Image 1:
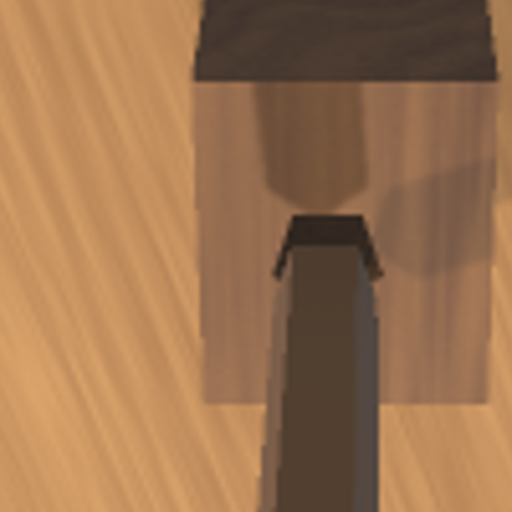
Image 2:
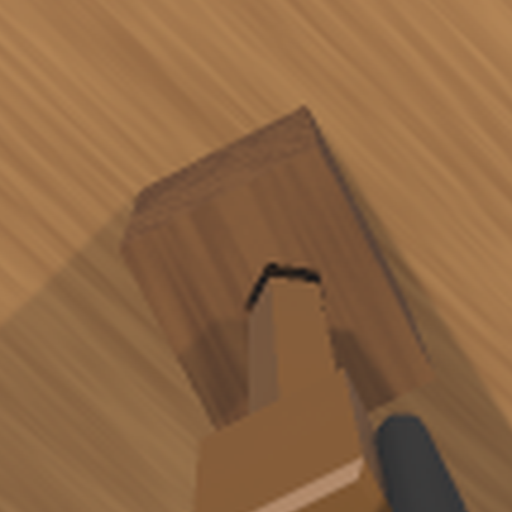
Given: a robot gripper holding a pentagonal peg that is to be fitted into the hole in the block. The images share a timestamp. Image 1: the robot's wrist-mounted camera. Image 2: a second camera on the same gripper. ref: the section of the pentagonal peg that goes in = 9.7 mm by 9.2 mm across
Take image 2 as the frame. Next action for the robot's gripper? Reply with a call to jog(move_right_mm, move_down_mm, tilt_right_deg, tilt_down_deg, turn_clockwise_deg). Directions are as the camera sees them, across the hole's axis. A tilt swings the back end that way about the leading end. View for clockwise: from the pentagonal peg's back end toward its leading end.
jog(-0.1, 0.0, 0, 0, 0)
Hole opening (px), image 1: (327, 259)
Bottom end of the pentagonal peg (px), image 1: (325, 285)
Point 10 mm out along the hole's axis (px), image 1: (326, 305)
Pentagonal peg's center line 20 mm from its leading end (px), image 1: (321, 386)
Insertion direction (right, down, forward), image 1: [0.00, -0.55, 0.84]
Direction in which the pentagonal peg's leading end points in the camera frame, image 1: [0.01, -0.55, 0.84]
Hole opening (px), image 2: (287, 301)
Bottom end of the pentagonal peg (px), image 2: (289, 312)
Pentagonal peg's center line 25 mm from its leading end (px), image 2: (295, 364)
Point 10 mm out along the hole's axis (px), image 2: (288, 320)
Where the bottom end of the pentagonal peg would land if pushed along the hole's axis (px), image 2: (288, 301)
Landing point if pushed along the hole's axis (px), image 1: (326, 258)
